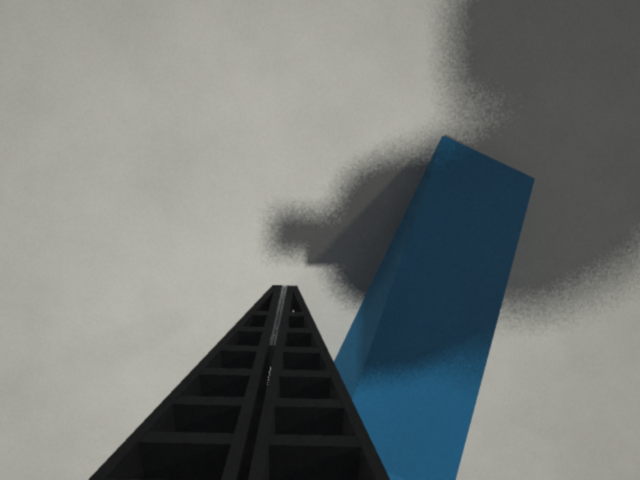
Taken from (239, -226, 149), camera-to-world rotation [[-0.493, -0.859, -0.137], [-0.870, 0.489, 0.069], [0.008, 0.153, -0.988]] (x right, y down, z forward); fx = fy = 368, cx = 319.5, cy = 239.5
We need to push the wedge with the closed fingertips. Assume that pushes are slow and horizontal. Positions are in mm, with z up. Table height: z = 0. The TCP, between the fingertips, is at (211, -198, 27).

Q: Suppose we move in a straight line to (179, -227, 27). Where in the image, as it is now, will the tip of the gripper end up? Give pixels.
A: (403, 330)

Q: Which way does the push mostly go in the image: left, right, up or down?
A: right

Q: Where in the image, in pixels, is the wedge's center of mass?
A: (418, 330)

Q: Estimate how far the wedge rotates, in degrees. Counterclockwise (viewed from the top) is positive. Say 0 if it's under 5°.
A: 0

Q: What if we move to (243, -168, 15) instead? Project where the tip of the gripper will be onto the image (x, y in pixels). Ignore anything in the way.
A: (174, 249)

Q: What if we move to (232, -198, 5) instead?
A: (263, 233)
